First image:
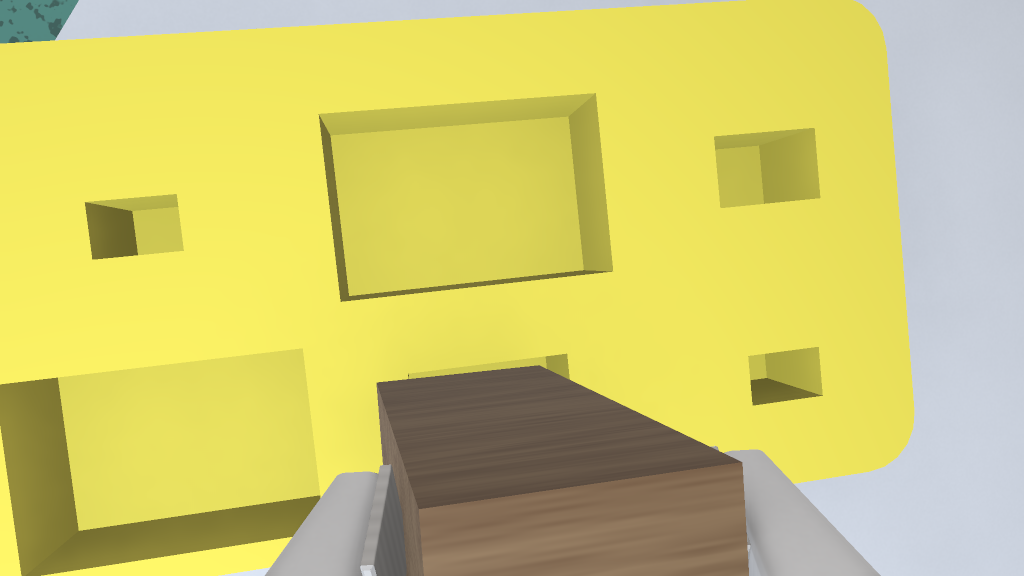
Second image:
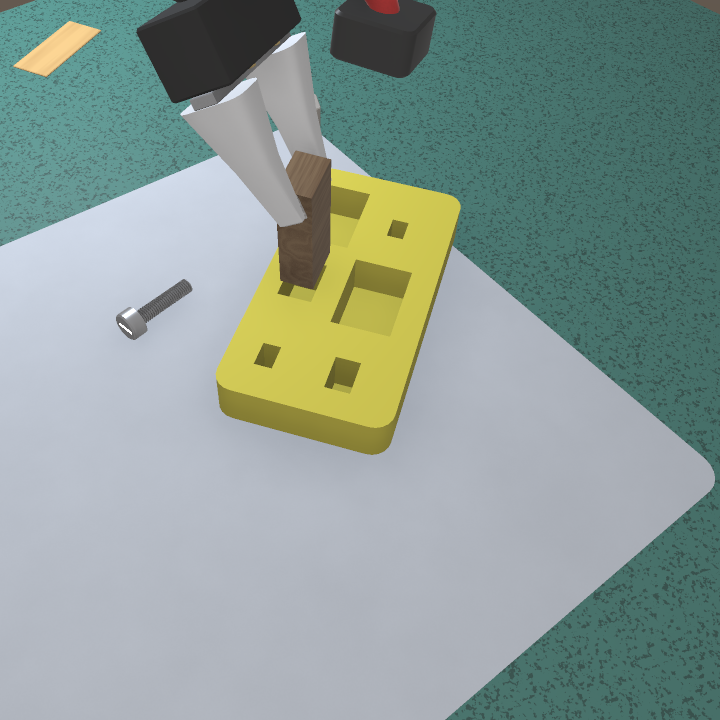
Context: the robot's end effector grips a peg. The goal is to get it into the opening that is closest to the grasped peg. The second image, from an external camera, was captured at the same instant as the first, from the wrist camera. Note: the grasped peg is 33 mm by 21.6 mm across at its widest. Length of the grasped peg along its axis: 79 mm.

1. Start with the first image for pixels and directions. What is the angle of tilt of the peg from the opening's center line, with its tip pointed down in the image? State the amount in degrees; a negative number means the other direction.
1
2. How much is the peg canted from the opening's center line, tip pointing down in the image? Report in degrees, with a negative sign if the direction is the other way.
1
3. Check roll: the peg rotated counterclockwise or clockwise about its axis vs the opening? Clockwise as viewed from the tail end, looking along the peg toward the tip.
clockwise
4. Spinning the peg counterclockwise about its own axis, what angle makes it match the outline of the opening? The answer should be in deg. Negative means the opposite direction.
2
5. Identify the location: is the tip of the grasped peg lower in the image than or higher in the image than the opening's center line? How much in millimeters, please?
lower, 0.9 mm
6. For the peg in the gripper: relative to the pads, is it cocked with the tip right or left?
left
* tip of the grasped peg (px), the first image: (463, 427)
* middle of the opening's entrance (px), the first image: (494, 415)
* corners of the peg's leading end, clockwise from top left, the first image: (376, 382), (539, 365), (546, 469), (385, 491)
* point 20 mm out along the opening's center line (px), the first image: (508, 438)
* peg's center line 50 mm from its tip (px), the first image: (524, 503)
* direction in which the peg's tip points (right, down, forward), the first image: [-0.23, -0.02, 0.97]
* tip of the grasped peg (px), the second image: (305, 266)
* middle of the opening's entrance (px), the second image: (302, 279)
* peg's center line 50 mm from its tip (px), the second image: (304, 210)
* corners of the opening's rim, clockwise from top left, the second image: (294, 257), (326, 265), (310, 302), (277, 293)
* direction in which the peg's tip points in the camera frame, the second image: [-0.03, 0.57, 0.82]
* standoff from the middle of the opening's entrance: 5.3 mm
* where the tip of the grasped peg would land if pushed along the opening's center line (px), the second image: (305, 272)
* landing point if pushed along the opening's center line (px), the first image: (461, 421)
